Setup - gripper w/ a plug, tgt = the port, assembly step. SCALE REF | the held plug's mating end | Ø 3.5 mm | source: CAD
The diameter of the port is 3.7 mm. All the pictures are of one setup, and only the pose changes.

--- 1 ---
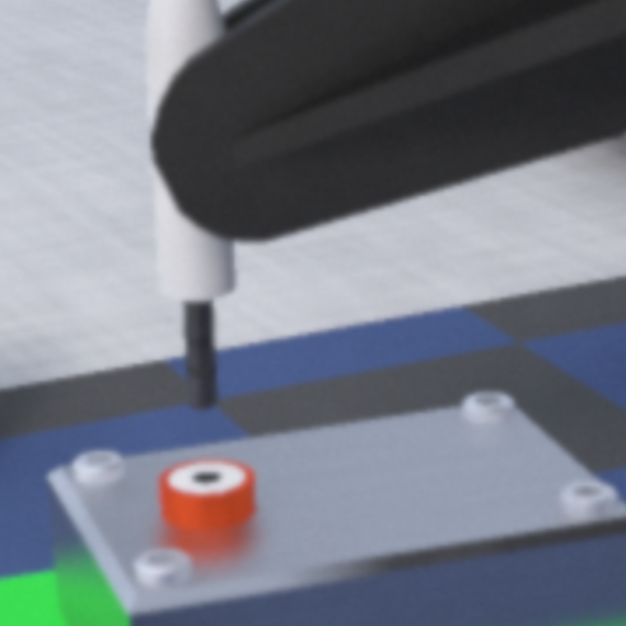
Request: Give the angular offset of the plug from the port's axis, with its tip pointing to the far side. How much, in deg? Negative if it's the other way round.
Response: 0.0

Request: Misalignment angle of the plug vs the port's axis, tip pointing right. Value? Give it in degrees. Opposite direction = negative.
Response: 0.0

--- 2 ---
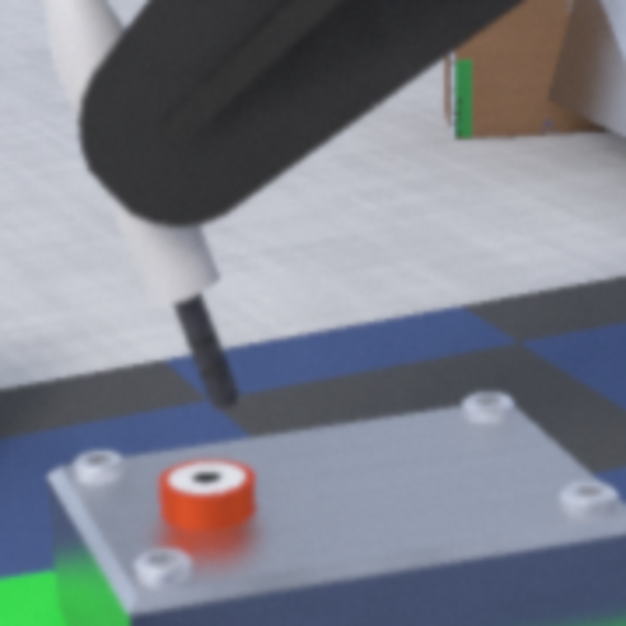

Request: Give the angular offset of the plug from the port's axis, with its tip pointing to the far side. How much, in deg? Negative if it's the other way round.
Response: -6.4

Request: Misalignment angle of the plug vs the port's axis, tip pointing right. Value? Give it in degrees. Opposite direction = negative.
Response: 17.9

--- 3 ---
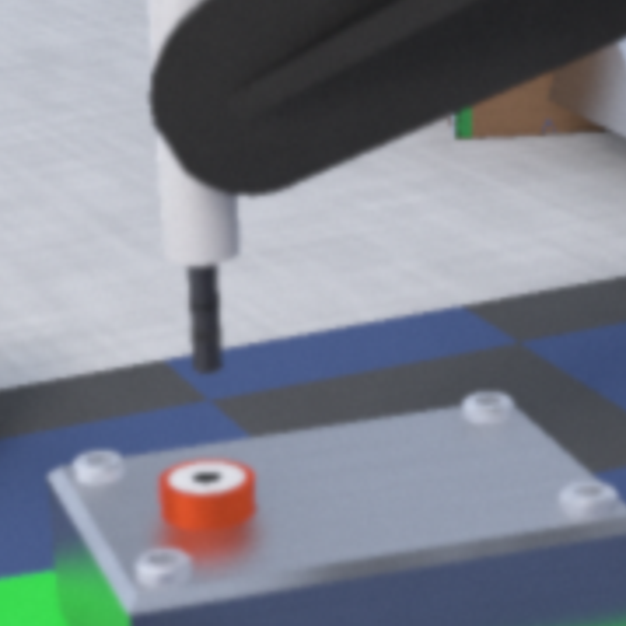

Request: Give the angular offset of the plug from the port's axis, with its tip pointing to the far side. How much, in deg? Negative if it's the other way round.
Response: 0.7

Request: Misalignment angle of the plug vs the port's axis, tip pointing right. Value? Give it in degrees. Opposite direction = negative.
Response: 0.3

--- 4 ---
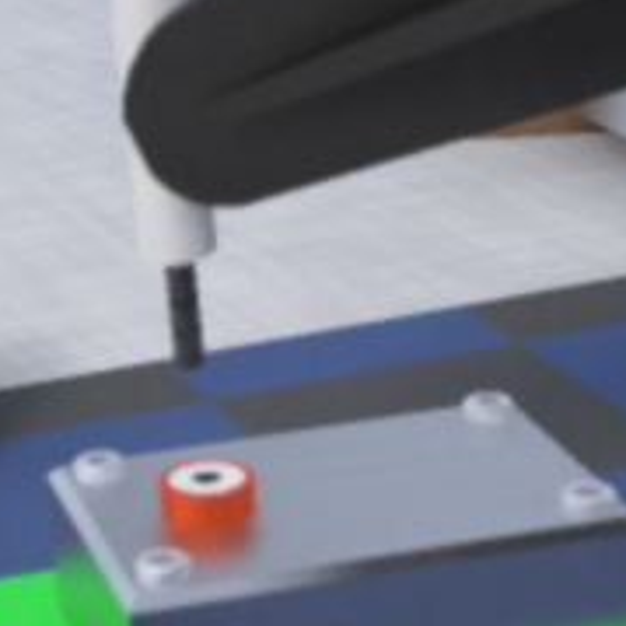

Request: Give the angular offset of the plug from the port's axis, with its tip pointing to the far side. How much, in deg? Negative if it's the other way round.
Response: 4.6

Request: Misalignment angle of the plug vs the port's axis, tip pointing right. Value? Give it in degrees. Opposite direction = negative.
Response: 2.7

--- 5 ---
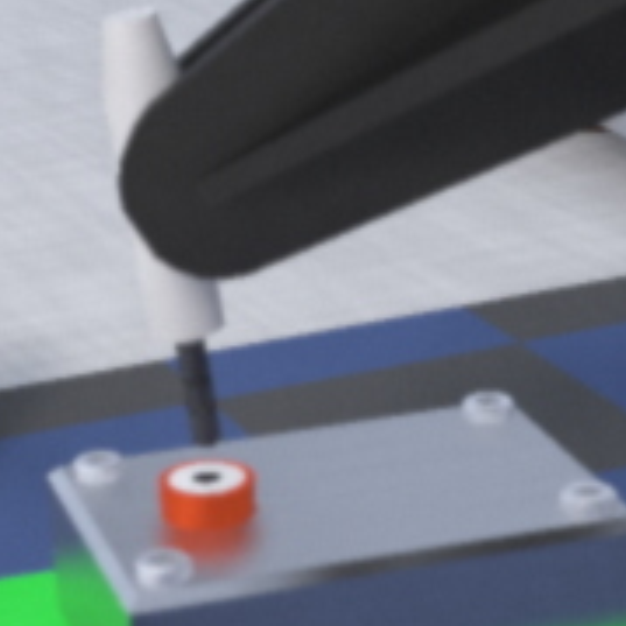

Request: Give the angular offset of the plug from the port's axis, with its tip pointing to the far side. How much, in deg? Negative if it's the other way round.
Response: 0.0

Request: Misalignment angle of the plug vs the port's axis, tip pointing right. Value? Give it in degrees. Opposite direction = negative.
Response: 7.2

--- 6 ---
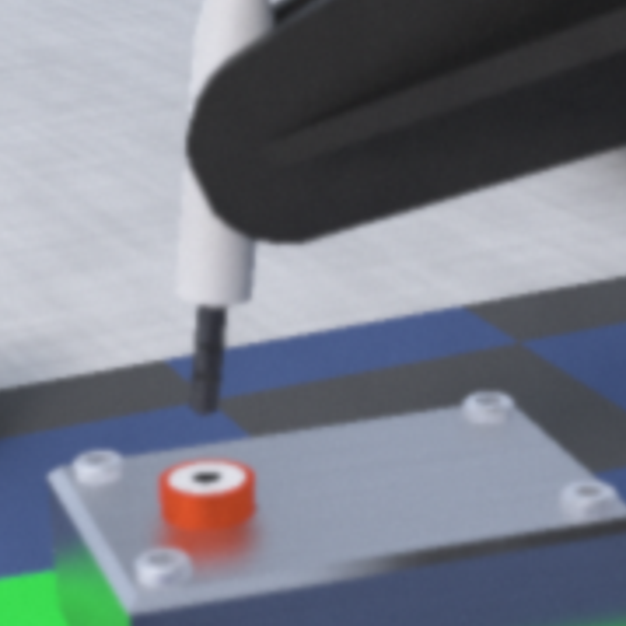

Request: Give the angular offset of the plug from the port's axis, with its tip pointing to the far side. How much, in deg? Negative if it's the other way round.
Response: -0.5

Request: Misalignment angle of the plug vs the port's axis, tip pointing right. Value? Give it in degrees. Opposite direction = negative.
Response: -7.2

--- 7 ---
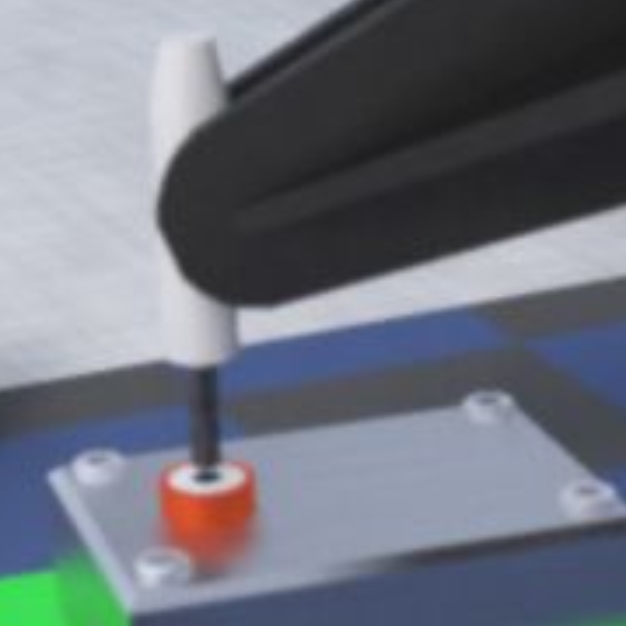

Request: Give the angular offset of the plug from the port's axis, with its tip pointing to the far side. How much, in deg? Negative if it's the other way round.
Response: 0.0

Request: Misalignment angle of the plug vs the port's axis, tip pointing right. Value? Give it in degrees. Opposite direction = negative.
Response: -0.1

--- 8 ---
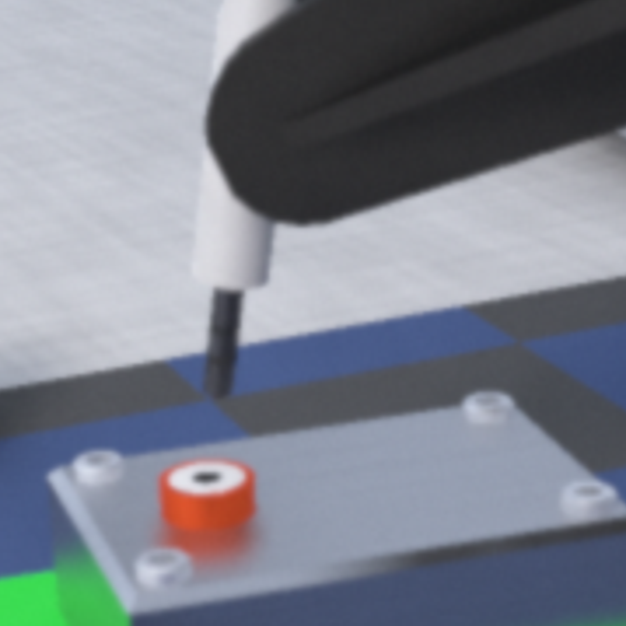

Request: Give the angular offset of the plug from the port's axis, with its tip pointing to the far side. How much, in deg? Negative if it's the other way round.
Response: 0.6

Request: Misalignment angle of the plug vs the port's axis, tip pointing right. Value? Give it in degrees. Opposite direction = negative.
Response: -8.5
